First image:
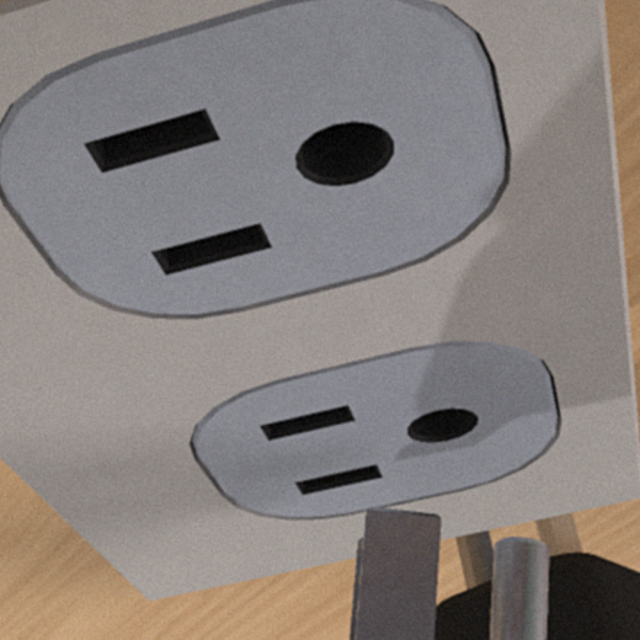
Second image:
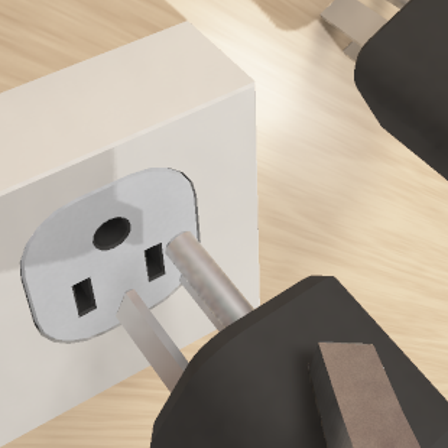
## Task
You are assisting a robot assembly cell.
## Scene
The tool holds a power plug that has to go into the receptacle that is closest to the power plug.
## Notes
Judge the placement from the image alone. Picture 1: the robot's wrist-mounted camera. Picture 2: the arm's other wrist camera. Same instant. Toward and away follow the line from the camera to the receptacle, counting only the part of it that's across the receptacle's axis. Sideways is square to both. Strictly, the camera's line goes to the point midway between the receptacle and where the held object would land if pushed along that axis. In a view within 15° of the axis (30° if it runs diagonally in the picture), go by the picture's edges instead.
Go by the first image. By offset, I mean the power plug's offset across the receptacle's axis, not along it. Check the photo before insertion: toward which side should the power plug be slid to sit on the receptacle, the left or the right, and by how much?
The left, 5 mm
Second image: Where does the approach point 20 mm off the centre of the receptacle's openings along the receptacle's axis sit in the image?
[180, 354]
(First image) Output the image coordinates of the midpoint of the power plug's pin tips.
[455, 534]
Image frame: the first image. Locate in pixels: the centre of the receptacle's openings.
[378, 440]
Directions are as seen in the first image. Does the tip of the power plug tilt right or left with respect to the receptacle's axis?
right
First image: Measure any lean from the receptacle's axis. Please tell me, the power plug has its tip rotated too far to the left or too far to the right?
Too far to the right.
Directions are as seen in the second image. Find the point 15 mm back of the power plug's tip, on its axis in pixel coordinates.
[229, 345]
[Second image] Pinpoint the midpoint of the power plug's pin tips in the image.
[165, 263]
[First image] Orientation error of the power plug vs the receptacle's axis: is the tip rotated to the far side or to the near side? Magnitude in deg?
9.0 degrees to the near side
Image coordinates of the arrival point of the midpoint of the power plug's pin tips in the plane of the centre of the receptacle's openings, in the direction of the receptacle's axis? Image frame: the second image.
[138, 227]
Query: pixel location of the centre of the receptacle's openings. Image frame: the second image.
[116, 259]
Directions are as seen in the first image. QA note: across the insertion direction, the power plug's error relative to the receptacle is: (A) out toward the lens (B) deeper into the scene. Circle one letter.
B
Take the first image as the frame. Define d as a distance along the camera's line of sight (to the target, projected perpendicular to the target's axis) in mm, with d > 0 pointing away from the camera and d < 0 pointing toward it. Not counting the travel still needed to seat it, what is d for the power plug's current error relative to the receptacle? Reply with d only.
4
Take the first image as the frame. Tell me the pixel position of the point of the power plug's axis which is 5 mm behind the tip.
[451, 590]
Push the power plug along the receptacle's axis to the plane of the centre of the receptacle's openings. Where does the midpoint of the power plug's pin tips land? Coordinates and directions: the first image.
[436, 449]
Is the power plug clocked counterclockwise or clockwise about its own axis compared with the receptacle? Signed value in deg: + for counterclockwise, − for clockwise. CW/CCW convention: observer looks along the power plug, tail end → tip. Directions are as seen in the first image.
-14.7
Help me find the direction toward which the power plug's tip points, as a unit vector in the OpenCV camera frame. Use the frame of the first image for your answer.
[0.13, -0.92, 0.37]
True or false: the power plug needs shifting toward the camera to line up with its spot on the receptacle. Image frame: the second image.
False
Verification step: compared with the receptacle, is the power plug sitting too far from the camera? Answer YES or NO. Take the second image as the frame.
NO
